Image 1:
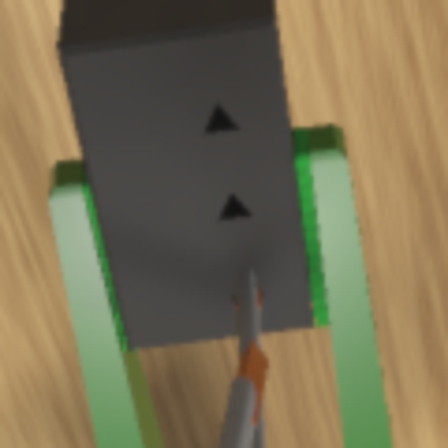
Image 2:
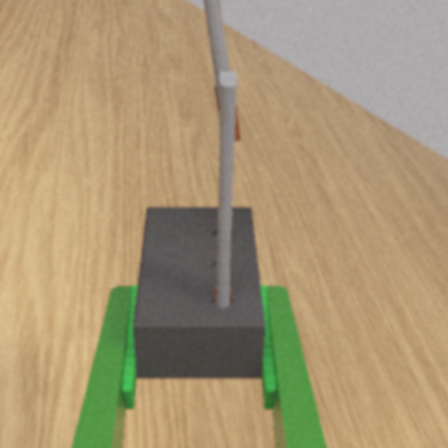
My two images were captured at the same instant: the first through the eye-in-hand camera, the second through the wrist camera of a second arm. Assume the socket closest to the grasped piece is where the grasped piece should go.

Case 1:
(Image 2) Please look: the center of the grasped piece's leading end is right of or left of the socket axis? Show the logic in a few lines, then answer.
Tip at [232, 139], socket at [220, 262]
Gap along the axis ≈ 31.4 mm
Pushed straight in, it lands at [228, 264]
Its miss has a component of 7.3 px right
Scale that way ≈ 4.23 px/mm
Offset = 7.3 / 4.23 = 1.7 mm
=> right
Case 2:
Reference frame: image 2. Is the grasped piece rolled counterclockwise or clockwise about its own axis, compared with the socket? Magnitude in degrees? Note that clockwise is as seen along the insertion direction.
Unclear from this view: probably between 15° clockwise and 22° counterclockwise. I'd look again from closer, or from another side.
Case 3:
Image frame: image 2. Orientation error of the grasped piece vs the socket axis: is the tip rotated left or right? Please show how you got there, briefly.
Tip at [232, 139]
20 mm back along its center line: [217, 42]
If it were straight, that would be at [235, 40]
The difference has a component of 17.5 px left
At about 5.31 px/mm, that's 17.5 / 5.31 = 3.3 mm
Its tail end leans asin(3.3 / 20) = 9° that way, so its tip points right
=> right
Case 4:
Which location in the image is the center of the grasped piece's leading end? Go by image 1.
[253, 352]
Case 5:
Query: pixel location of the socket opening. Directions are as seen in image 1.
[234, 209]
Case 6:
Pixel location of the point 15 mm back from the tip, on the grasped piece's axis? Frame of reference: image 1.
[237, 433]
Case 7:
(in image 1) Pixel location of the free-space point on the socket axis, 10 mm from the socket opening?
[235, 250]
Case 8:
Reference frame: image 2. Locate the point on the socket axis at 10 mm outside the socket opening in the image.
[221, 226]
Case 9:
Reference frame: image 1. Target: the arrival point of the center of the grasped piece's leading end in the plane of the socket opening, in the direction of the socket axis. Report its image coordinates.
[246, 213]
